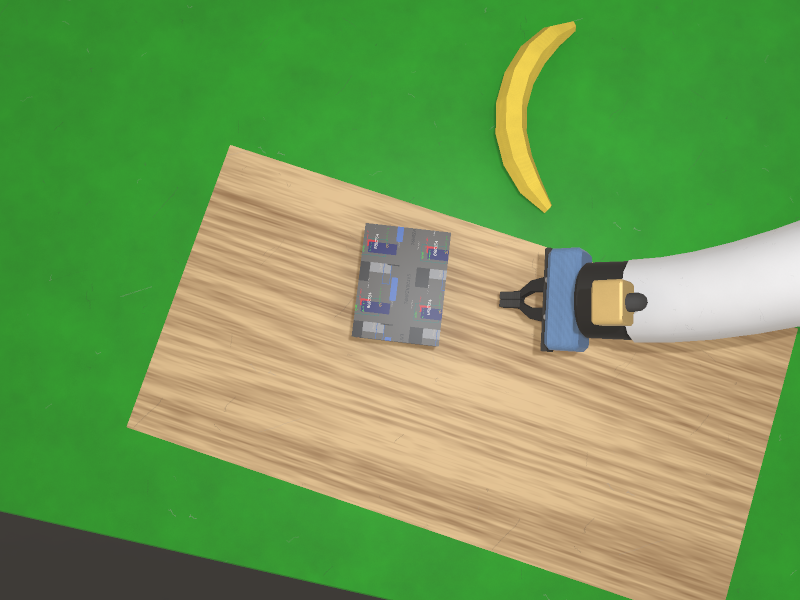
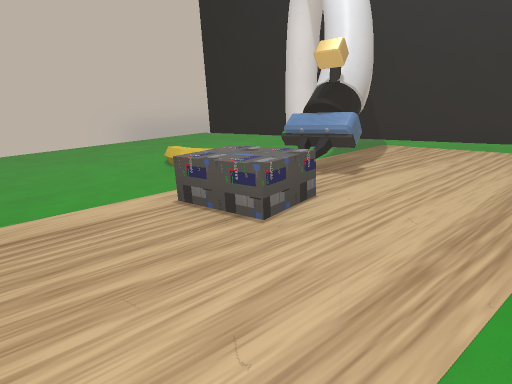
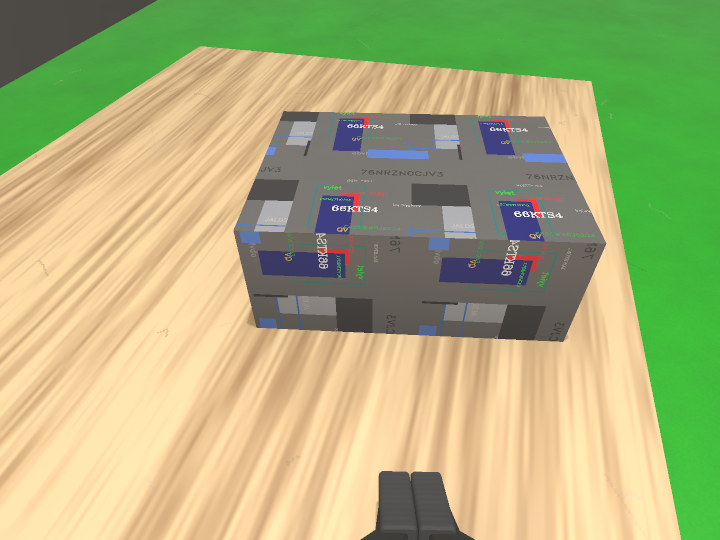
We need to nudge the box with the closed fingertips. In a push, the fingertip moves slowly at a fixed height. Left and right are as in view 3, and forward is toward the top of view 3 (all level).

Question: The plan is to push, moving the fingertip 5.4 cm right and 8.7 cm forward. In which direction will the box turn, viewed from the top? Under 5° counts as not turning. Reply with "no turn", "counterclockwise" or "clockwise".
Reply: counterclockwise

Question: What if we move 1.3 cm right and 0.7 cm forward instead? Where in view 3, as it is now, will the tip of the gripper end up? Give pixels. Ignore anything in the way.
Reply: [458, 465]
